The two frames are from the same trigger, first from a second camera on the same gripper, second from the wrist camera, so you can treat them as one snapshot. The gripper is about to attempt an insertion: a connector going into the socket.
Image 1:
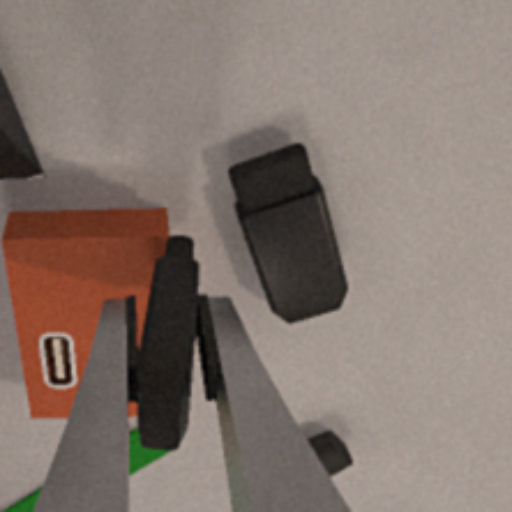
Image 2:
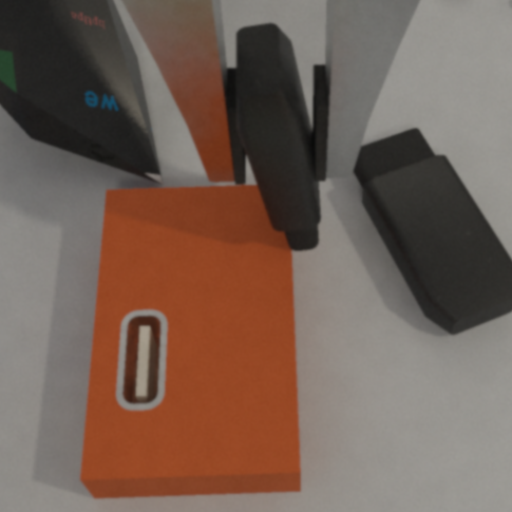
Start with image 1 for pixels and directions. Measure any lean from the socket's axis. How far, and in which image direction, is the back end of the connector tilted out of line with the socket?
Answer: 9° to the left
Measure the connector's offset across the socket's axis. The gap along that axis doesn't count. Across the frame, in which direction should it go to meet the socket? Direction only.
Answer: left
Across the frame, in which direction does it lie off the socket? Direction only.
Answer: right
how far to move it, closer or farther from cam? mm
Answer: farther, 31.7 mm
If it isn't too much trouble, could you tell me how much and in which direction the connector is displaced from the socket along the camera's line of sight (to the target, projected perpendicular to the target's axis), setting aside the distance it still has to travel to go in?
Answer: 31.7 mm toward the camera
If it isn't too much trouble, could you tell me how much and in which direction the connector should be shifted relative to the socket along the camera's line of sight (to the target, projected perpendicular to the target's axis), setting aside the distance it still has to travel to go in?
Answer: 31.7 mm away from the camera
